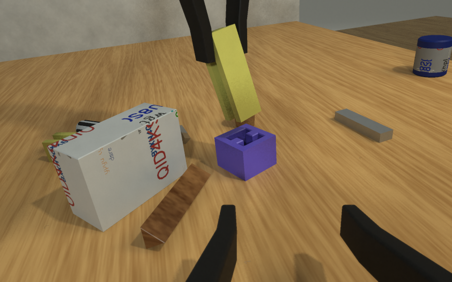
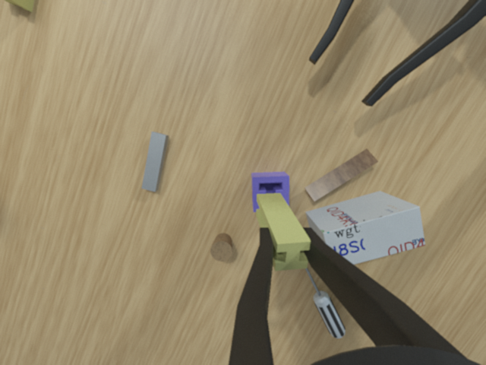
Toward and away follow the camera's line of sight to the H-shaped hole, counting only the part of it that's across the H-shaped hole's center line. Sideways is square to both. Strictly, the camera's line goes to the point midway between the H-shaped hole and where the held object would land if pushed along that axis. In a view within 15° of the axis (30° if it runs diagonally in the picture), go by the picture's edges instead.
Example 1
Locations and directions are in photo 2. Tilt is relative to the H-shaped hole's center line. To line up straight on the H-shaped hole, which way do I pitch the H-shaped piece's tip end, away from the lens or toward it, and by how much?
Away from the lens, 14°

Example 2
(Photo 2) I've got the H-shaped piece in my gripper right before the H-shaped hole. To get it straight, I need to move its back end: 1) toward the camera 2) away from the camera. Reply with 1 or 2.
1

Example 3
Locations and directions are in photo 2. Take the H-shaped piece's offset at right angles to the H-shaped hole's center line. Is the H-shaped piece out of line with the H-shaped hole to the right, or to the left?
left

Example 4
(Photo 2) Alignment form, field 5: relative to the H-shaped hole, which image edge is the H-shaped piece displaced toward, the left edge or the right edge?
Left edge

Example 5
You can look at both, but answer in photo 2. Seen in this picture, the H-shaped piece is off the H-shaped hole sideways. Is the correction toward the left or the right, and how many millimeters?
Toward the right, 7.2 mm

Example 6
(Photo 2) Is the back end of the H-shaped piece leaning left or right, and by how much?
Right, 2°

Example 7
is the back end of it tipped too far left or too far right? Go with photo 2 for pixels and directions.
right

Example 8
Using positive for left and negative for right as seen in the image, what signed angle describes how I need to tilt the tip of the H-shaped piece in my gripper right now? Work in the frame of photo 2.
-2°

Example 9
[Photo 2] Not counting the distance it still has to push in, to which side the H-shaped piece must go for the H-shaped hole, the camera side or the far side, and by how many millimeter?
To the camera side, 3.5 mm.

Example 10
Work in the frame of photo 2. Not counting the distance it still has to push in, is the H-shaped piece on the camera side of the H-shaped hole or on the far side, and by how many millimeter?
On the far side, 3.5 mm.
